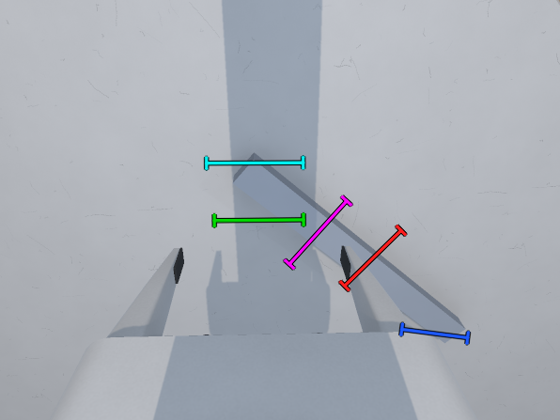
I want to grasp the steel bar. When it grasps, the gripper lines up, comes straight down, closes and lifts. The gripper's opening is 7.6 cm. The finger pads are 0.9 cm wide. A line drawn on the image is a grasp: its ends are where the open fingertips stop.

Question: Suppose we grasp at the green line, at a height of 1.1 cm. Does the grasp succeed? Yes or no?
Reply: No
